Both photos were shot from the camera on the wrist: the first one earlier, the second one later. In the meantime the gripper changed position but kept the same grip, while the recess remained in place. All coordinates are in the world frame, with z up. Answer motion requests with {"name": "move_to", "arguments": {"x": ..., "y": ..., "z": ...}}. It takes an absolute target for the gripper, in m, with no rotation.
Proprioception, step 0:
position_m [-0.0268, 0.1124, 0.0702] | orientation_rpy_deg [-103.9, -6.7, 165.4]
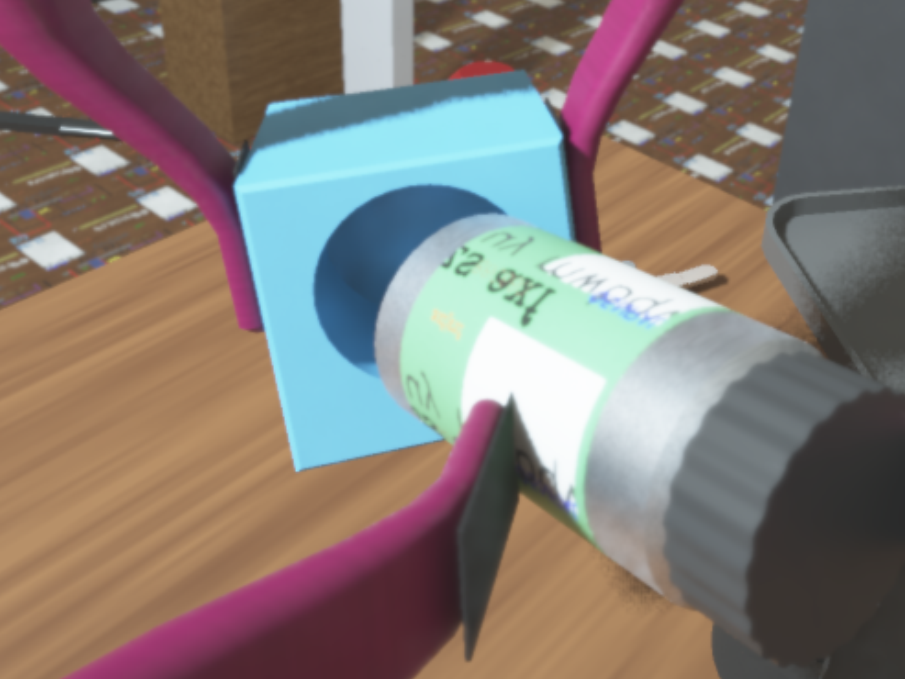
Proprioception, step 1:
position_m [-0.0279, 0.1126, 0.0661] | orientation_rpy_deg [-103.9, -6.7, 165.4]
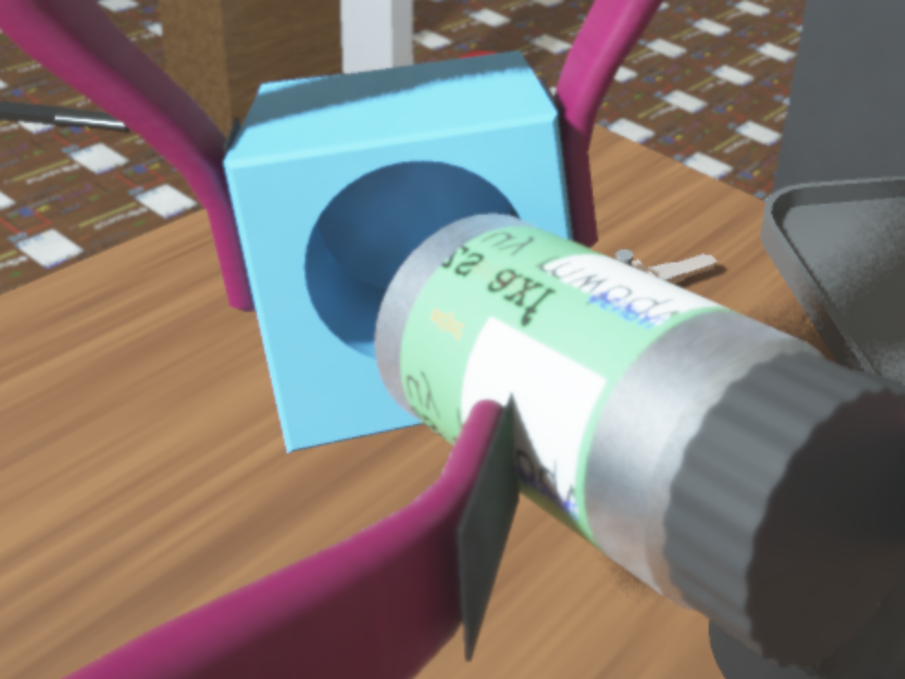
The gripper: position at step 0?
[-0.0268, 0.1124, 0.0702]

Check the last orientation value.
[-103.9, -6.7, 165.4]
